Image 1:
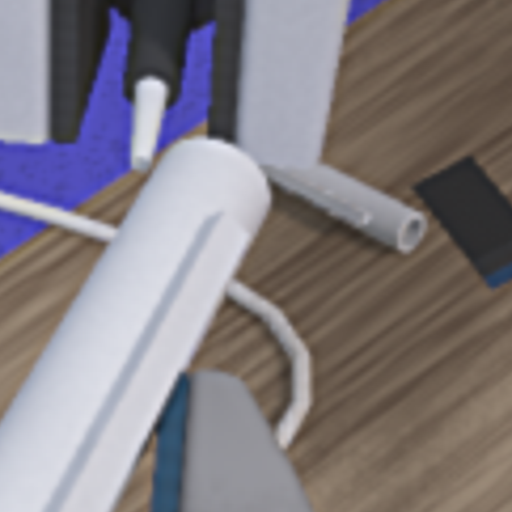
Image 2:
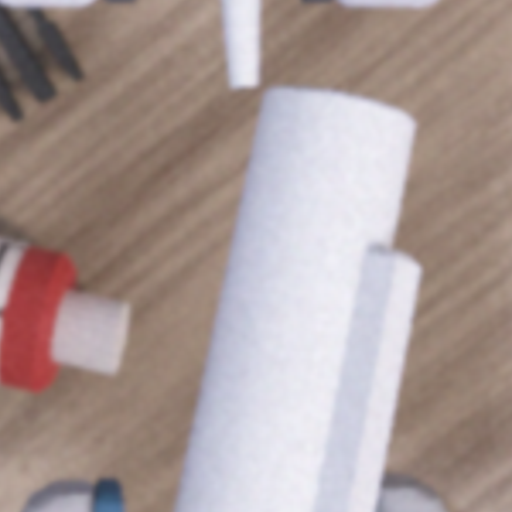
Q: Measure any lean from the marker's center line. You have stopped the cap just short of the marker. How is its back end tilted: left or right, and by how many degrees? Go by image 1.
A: Left, 16°

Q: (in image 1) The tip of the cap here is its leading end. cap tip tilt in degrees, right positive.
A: 16

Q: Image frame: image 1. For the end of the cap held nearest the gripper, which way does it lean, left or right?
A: left

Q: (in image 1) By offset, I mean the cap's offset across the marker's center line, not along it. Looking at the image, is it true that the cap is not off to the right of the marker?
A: No

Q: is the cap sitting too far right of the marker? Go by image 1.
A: yes

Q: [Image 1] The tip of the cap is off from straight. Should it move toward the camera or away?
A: toward

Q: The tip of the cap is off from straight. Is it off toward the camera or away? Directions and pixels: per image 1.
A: away

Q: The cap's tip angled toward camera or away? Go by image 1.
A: away
